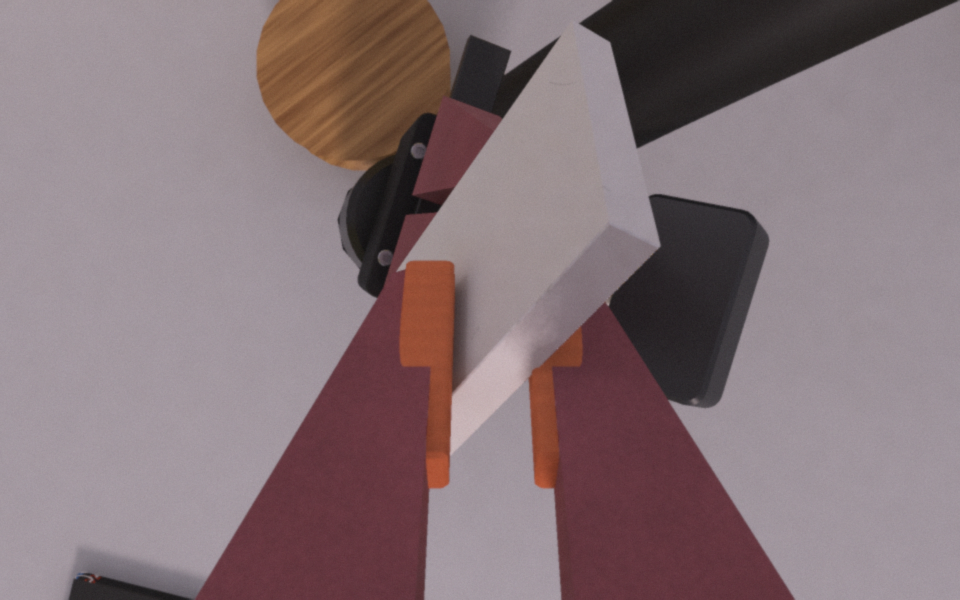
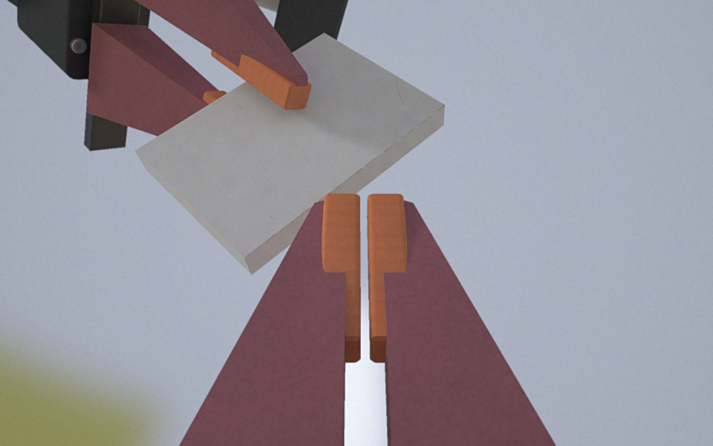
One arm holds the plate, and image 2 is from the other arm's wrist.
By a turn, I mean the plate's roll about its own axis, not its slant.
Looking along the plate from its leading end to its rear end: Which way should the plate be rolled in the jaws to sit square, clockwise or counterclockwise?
clockwise

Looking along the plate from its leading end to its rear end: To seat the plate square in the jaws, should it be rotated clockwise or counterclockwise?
clockwise

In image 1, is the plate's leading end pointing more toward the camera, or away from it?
away

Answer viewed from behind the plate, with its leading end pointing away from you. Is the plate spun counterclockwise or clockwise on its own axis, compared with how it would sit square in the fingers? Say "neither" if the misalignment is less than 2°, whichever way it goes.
clockwise
